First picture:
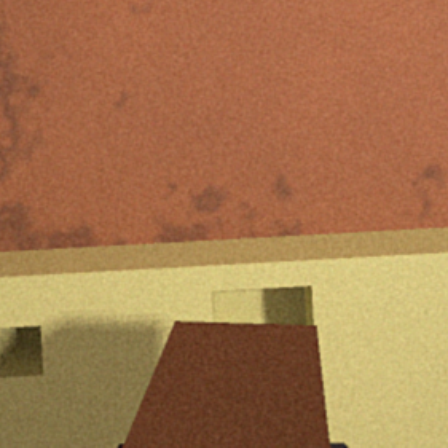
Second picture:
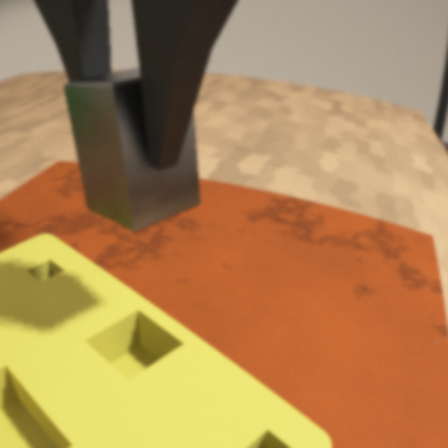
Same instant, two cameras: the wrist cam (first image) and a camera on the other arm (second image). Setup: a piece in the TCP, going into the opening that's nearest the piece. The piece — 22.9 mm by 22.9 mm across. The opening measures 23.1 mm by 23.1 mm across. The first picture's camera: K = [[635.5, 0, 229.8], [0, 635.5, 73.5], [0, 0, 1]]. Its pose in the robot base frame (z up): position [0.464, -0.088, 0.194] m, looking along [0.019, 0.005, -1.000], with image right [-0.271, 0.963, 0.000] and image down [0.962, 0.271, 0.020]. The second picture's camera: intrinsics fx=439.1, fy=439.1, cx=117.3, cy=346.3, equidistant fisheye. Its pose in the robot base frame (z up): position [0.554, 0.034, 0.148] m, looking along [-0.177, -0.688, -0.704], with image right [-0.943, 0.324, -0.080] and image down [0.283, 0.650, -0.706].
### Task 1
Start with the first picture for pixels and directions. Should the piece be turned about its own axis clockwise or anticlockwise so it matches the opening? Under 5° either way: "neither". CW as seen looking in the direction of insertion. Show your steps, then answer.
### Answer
Across its tip, its midline runs from (182, 387) to (310, 392)
Matched to the opening, that would run from (182, 390) to (310, 389)
So it's rolled about 3° clockwise
So: neither
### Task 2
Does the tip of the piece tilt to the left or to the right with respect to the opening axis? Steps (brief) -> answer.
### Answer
Tip at (245, 389)
10 mm back along its center line: (241, 425)
If it were straight, that would be at (247, 424)
The difference has a component of 6.1 px to the left
At about 6.81 px/mm, that's 6.1 / 6.81 = 0.9 mm
Its rear end leans asin(0.9 / 10) = 5° that way, so its tip points to the right
So: Right
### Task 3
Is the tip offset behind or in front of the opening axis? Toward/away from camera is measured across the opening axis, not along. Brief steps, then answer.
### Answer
The first picture: tip at (245, 389), opening at (264, 338)
The second picture: tip at (143, 209), opening at (133, 342)
Let g be the gap along the axis, d the offset away from the first picture's camera, and s the offset to the right in the first picture
s ≈ -4.3 mm
In the first picture it looks 7.3 mm out along the axis: 0.4 g + 0.91 d + 0.03 s = 7.3
In the second picture it looks 37.0 mm out along the axis: 0.71 g - 0.43 d - 0.55 s = 37.0
Solving: g = 42.4 mm, d = -10.5 mm
So: In front
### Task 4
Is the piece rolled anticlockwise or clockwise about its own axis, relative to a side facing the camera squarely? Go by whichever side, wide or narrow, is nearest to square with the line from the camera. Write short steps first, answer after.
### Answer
Across its tip, its midline runs from (182, 387) to (310, 392)
Square to the camera, that would run from (182, 379) to (310, 400)
So it's rolled about 7° anticlockwise
So: Anticlockwise
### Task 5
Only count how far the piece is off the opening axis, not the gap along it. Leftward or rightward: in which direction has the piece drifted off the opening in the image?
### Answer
Leftward
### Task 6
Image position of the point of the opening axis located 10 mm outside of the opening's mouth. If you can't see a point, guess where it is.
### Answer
(266, 358)
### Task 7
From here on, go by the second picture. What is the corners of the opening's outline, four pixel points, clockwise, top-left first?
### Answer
(84, 340), (138, 309), (184, 343), (128, 380)
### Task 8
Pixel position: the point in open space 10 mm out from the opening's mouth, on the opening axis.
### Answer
(132, 318)
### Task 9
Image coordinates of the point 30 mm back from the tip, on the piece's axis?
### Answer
(129, 105)
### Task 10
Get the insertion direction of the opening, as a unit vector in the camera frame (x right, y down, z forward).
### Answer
[0.08, 0.71, 0.70]
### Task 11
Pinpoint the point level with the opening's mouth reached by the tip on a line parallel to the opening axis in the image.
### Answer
(148, 320)
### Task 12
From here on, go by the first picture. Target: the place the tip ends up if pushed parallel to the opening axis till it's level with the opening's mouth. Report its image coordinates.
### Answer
(241, 294)
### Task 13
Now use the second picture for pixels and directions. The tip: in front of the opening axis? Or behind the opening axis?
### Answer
Behind
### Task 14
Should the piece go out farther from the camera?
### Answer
No
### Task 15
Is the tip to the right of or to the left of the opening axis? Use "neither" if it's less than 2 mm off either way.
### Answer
Right
